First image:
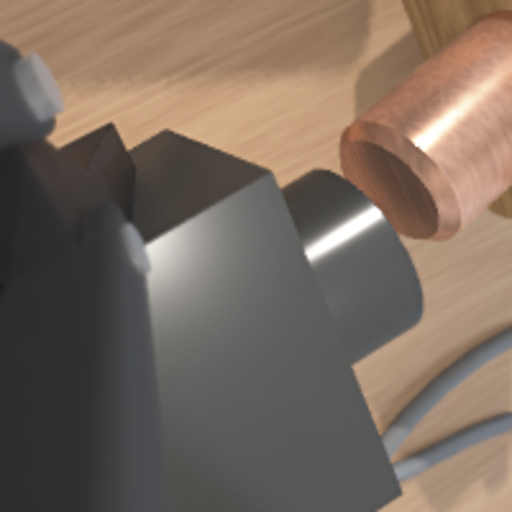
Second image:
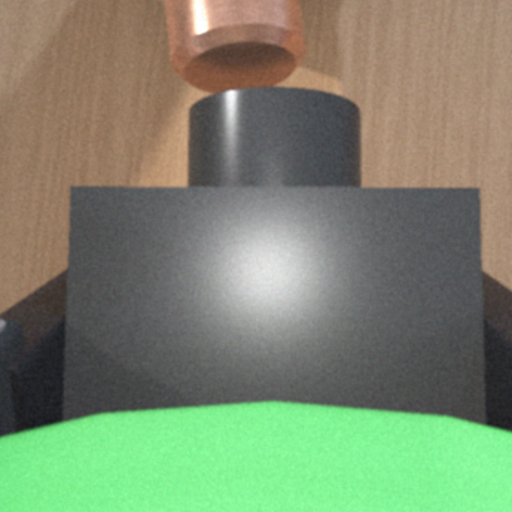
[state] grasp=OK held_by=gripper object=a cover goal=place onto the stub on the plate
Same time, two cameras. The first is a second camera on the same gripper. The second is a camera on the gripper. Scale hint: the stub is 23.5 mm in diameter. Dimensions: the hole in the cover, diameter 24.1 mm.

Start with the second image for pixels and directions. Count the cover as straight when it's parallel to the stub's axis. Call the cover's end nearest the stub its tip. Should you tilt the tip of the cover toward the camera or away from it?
away
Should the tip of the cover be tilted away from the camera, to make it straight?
Yes
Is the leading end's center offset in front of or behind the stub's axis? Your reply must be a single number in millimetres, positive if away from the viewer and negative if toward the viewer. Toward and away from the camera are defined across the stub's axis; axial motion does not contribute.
0.3
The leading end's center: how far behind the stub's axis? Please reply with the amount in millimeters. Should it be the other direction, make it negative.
0.3
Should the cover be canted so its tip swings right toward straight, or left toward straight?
Left
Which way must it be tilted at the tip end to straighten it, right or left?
left
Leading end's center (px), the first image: (358, 248)
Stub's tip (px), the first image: (386, 191)
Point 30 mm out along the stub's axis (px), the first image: (243, 314)
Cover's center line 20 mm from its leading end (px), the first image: (252, 313)
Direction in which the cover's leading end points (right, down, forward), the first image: [0.86, -0.51, 0.07]
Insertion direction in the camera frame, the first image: [0.77, -0.63, 0.11]
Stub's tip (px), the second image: (240, 70)
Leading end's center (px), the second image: (274, 114)
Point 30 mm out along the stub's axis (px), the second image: (260, 241)
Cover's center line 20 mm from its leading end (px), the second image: (274, 231)
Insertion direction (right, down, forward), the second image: [-0.12, -0.98, 0.17]
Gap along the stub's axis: 8.5 mm
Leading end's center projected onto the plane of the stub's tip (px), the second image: (268, 67)
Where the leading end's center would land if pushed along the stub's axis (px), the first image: (396, 214)
